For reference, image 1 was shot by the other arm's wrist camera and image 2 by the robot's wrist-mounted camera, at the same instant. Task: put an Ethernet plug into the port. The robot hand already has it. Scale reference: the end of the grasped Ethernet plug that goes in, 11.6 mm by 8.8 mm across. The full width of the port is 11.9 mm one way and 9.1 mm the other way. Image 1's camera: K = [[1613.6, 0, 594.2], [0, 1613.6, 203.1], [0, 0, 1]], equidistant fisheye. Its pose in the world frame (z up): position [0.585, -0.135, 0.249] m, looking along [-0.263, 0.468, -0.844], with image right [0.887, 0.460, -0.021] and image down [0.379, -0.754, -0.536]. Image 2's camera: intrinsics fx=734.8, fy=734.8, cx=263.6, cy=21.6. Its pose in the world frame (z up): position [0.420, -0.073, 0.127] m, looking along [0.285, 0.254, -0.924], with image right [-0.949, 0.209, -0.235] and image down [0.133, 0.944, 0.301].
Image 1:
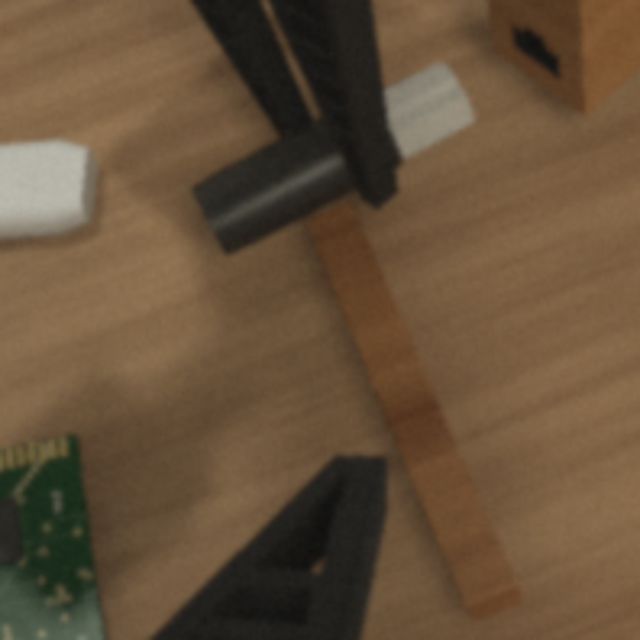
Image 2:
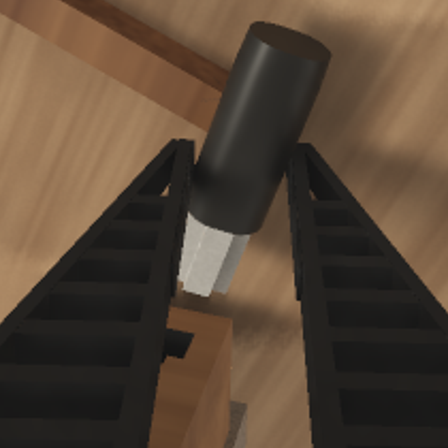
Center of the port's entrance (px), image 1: (535, 51)
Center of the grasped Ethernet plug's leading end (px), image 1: (457, 91)
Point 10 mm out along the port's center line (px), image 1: (497, 84)
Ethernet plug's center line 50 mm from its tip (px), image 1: (212, 219)
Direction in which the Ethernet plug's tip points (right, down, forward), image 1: [0.86, -0.47, 0.21]
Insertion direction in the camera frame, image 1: [0.67, -0.63, 0.38]
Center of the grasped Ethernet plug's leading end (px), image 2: (197, 274)
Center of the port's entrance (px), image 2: (160, 339)
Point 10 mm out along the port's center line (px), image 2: (160, 297)
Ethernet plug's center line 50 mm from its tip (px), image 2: (288, 46)
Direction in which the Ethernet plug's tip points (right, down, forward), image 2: [-0.34, 0.89, 0.32]
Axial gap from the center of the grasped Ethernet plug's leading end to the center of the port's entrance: 14 mm
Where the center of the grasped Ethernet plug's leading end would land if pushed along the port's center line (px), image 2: (196, 334)
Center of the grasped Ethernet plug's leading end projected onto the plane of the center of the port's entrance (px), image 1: (511, 44)

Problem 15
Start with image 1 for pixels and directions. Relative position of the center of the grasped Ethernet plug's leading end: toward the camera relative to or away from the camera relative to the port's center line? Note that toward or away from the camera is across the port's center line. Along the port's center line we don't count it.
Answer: Away

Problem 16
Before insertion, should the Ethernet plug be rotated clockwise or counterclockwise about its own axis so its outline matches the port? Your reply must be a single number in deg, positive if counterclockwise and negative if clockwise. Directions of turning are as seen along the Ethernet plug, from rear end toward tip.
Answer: -14

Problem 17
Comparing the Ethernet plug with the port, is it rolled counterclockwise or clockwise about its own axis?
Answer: Counterclockwise

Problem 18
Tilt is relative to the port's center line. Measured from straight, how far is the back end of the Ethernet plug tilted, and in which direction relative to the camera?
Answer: 11°, away from the camera

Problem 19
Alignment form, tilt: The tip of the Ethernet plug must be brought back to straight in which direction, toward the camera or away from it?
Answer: The tip must be brought back 11° away from the camera.

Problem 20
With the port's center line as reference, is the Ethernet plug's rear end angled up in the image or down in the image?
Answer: Up

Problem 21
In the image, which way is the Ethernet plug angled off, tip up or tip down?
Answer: Tip down

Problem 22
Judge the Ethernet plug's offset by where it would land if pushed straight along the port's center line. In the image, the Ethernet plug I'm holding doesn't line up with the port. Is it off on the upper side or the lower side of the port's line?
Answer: upper

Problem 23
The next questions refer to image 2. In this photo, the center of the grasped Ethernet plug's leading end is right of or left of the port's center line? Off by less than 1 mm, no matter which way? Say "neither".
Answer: Right
